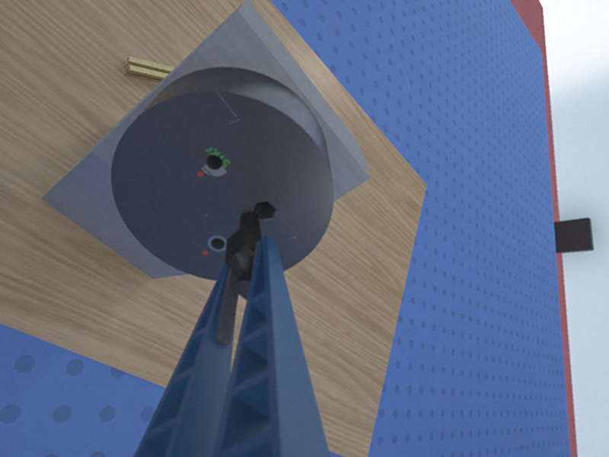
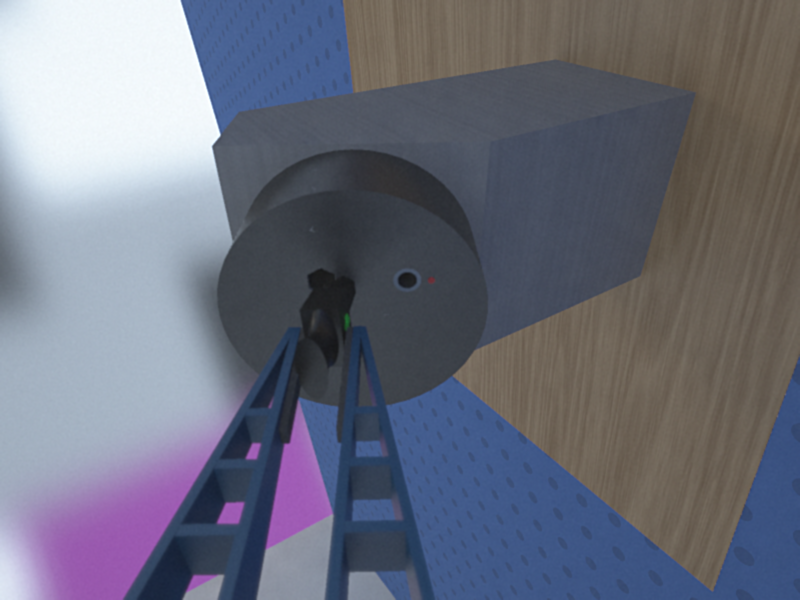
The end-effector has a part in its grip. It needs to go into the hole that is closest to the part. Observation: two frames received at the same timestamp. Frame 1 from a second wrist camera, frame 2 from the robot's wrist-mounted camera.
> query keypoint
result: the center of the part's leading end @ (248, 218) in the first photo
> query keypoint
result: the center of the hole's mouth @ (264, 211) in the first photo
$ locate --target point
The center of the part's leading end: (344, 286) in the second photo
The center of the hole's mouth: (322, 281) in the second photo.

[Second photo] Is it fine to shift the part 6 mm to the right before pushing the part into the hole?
No. That move goes the wrong way. Swing the part's rear end 7° to the right and 5° further from the camera, pivoting on its tip. Turn it 4° clockwise, as seen from its rear end. Move the part 6 mm to the left. Then slide it straight in.
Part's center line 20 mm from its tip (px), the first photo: (252, 252)
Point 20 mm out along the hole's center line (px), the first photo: (260, 243)
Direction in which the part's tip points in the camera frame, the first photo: [-0.17, -0.59, 0.79]
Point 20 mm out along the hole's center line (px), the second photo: (313, 324)
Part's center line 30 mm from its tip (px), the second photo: (321, 344)
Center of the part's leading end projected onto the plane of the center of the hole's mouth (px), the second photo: (344, 285)
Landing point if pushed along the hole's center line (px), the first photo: (249, 217)
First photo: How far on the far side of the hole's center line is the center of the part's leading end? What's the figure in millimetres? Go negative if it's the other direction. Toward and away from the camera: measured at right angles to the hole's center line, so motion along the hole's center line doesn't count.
4
